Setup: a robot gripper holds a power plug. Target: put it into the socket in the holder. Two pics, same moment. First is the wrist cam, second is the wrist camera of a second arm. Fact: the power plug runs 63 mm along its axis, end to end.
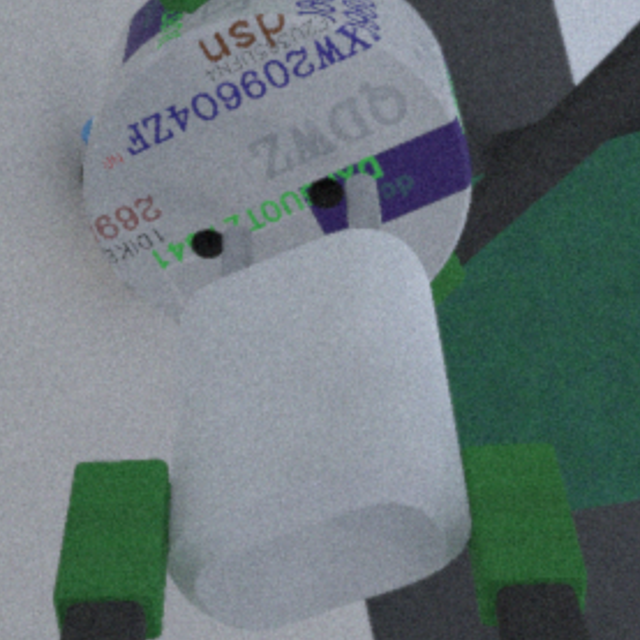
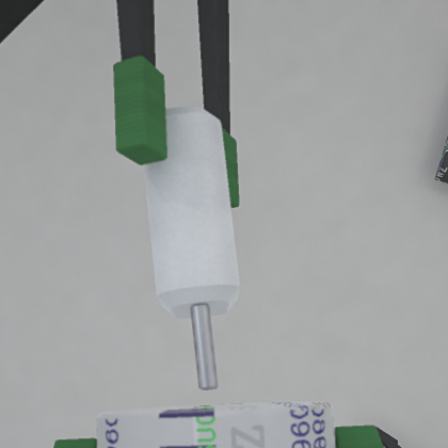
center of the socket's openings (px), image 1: (266, 219)
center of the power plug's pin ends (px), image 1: (298, 210)
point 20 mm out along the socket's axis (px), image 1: (266, 300)
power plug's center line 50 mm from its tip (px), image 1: (313, 474)
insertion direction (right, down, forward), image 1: [-0.02, -0.55, 0.83]
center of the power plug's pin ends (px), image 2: (209, 389)
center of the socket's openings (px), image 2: (203, 407)
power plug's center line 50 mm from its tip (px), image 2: (187, 183)
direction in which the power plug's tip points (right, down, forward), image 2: [0.11, 0.99, -0.10]
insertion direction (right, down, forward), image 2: [0.05, 0.99, -0.09]
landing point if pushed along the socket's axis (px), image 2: (210, 407)
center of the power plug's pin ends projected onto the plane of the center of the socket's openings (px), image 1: (297, 194)
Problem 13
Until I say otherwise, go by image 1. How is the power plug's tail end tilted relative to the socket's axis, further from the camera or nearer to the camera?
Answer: further
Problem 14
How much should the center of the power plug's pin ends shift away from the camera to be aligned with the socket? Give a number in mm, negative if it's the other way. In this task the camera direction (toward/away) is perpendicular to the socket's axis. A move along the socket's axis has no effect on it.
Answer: 4.1
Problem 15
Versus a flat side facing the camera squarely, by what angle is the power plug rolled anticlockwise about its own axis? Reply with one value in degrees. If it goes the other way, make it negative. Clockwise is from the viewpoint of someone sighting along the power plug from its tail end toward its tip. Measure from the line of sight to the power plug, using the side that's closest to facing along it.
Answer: 23
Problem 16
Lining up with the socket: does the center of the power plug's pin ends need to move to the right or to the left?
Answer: left
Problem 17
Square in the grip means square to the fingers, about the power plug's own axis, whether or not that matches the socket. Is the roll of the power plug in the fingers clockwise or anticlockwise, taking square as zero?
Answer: anticlockwise
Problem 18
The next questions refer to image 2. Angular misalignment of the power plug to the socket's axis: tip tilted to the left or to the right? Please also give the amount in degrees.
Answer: right, 4°
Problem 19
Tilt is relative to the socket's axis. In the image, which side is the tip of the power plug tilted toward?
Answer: Right
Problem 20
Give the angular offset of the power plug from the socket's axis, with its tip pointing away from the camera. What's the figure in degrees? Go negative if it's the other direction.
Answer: -1
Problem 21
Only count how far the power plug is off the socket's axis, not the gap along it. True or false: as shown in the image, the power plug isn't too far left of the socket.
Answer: True
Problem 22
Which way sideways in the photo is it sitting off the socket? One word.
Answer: right
